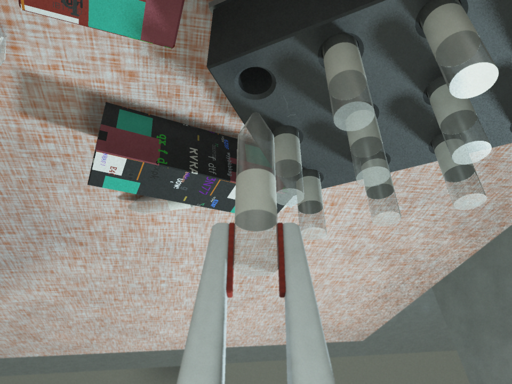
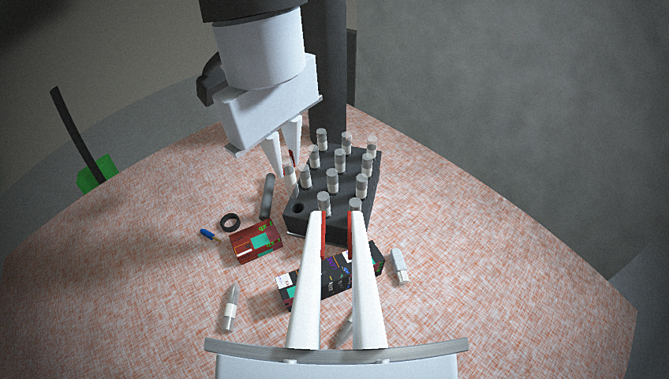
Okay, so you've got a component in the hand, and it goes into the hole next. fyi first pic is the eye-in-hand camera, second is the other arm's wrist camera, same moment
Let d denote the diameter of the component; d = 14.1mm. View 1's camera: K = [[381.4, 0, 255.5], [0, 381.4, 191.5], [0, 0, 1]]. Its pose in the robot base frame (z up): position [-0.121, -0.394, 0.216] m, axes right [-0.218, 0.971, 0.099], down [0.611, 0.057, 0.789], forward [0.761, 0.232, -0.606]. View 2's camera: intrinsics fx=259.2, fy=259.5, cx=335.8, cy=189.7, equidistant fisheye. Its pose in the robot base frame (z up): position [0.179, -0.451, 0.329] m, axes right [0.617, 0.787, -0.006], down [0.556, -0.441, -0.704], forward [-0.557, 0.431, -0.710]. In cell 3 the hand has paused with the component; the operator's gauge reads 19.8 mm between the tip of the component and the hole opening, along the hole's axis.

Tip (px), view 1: [255, 115]
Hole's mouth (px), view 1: [255, 83]
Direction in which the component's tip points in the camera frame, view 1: [0.00, -0.82, 0.57]
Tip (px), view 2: [294, 198]
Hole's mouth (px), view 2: [297, 207]
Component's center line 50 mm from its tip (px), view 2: [287, 170]
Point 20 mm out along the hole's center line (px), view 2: [294, 198]
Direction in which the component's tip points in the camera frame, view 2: [0.03, 0.63, 0.78]
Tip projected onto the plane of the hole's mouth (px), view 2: [297, 207]
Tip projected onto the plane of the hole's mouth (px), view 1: [255, 83]
